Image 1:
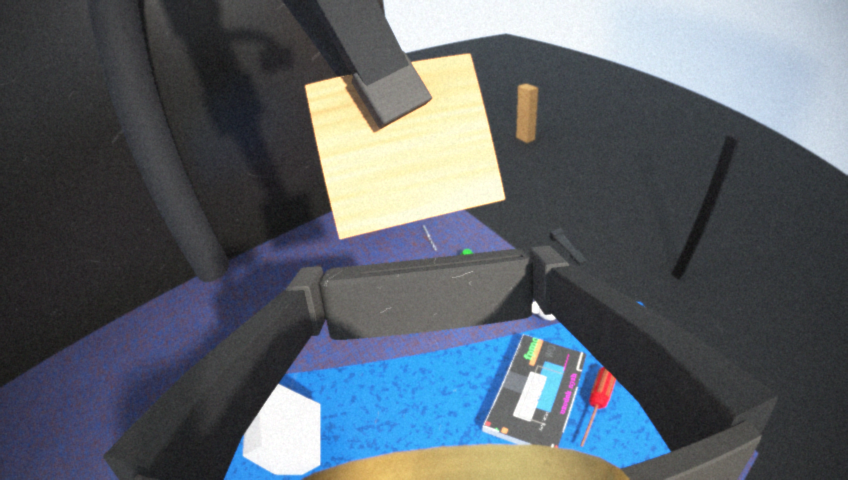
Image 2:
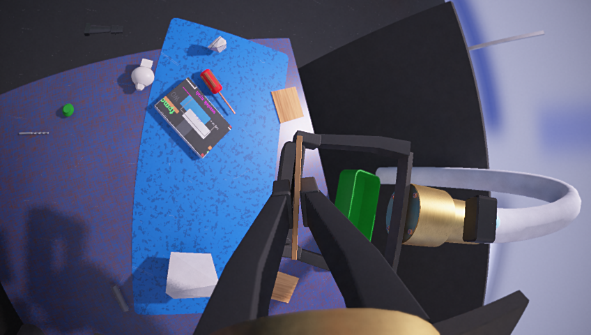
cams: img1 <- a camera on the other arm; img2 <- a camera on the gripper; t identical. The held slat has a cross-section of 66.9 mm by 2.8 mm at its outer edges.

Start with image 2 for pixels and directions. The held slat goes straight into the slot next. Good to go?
No. Swing the held slat's back end 7 degrees right and 7 degrees toward the top of the picture, pivoting on its leading end. Twist it 5 degrees clockwise, as seen from its back end. Move the held slat 0.7 mm right and 5.9 mm toward the top of the picture. Then guide it straight in.
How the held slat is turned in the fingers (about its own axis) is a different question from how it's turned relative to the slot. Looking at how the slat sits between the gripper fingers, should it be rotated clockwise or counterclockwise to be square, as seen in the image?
Counterclockwise
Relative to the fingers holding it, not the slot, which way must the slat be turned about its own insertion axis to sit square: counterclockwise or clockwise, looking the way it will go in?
Counterclockwise
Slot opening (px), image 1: (443,264)
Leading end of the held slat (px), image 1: (424,218)
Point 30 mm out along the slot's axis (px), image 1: (437,190)
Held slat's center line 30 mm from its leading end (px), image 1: (406,143)
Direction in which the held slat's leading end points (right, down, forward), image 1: [0.22, 0.96, 0.14]
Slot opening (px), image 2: (293,185)
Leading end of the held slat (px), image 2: (295,191)
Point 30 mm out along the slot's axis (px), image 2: (298,182)
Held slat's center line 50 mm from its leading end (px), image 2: (296,197)
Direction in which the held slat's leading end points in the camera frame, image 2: [-0.01, 0.02, 1.00]
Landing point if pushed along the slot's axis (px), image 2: (292,192)
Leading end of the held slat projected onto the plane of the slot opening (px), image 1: (428,266)
